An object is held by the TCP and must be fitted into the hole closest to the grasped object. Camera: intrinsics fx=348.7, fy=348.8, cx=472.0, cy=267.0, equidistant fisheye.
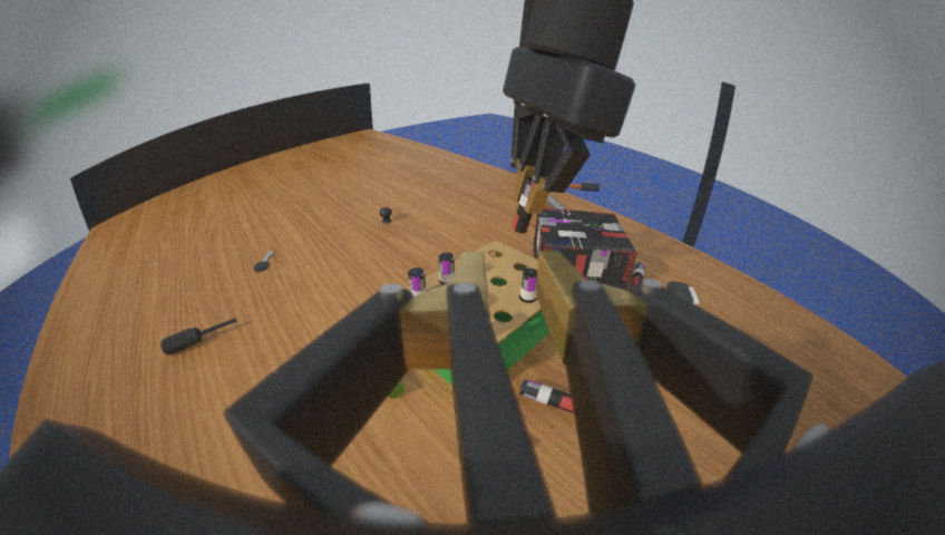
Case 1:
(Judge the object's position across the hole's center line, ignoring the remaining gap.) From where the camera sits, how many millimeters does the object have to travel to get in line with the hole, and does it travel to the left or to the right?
5.3 mm, to the right
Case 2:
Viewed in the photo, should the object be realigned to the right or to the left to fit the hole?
Right
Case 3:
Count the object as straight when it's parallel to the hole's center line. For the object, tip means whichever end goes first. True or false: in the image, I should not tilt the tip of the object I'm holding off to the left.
True
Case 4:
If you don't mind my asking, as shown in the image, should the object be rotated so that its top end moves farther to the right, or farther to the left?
Its top end should move 11° farther to the left.
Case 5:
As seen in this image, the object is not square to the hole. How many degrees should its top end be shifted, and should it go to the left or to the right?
11 degrees, to the left
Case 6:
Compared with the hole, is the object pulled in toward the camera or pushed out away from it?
Pulled in
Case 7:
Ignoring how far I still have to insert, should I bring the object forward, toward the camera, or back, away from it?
I should bring it back.
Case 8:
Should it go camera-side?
No.
